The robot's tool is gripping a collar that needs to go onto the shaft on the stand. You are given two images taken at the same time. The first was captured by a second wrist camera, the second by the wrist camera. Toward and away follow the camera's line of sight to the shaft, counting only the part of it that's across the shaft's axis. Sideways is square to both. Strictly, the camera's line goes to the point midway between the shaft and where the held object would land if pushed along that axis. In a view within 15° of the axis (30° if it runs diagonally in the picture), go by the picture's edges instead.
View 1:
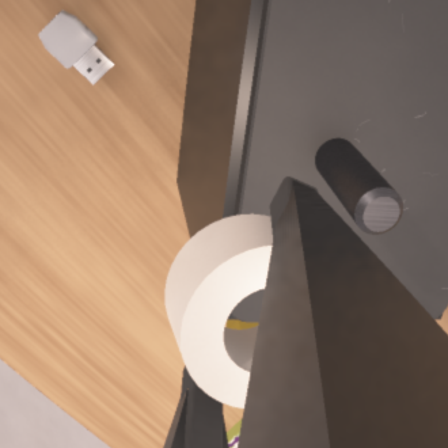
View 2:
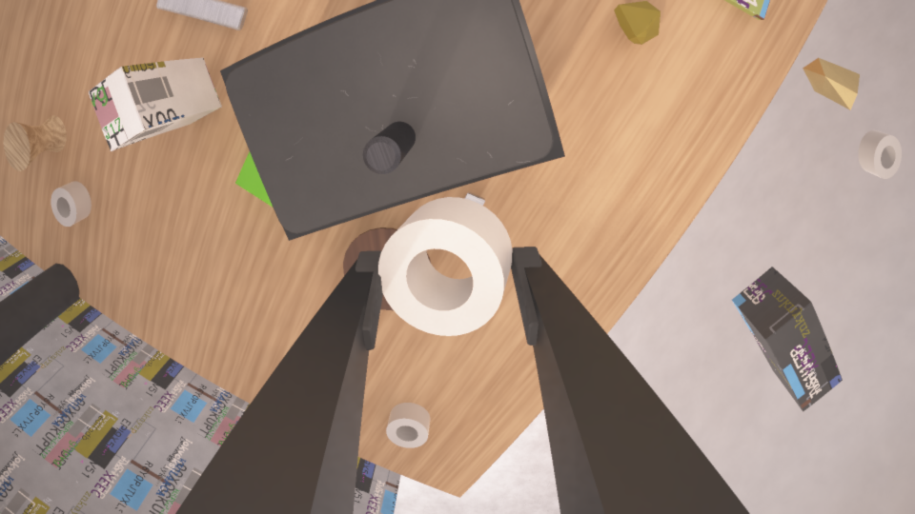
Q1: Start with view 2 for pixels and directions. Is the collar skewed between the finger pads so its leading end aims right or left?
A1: Right

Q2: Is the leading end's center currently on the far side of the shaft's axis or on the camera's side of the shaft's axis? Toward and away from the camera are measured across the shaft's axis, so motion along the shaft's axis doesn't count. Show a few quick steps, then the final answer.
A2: View 2: leading end at (455, 251), shaft at (380, 156)
View 1: leading end at (244, 291), shaft at (381, 214)
Let g be the gap along the axis, d the offset away from view 2's camera, and s the offset to the right in view 2
s ≈ 31.1 mm
In view 2 it looks 4.5 mm out along the axis: 0.29 g + 0.89 d - 0.36 s = 4.5
In view 1 it looks -5.4 mm out along the axis: 0.55 g - 0.83 d + 0.01 s = -5.4
Solving: g = 10.9 mm, d = 14.1 mm
=> Far side
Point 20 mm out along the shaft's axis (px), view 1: (416, 257)
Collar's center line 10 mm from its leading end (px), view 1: (257, 310)
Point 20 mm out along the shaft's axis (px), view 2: (365, 172)
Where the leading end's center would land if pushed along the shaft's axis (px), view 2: (457, 237)
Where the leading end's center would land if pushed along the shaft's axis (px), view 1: (235, 265)

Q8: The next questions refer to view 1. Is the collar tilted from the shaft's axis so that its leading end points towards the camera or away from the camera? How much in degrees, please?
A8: Away, 6 degrees

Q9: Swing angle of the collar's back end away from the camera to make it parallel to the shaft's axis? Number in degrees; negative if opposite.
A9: 6
